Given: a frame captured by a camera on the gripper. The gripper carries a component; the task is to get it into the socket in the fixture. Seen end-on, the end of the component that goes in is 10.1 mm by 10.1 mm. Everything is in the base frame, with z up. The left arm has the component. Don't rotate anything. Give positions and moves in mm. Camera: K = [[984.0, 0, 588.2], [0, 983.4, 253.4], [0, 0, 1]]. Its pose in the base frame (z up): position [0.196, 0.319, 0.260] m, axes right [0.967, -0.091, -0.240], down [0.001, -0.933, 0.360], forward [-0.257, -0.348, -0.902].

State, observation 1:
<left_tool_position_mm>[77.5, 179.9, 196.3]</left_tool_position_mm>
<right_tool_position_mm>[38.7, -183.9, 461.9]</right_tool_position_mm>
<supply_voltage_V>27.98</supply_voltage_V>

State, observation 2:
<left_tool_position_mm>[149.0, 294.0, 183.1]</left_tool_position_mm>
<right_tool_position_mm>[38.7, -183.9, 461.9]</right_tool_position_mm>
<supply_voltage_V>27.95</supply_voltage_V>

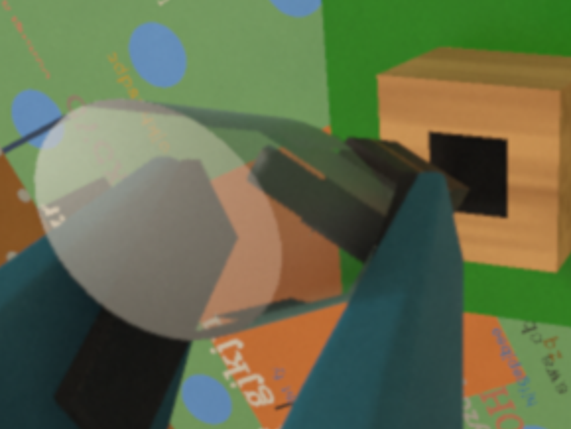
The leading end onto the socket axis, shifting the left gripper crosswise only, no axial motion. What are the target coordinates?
[148.6, 291.7, 183.1]
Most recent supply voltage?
27.95 V
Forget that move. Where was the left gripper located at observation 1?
[77.5, 179.9, 196.3]
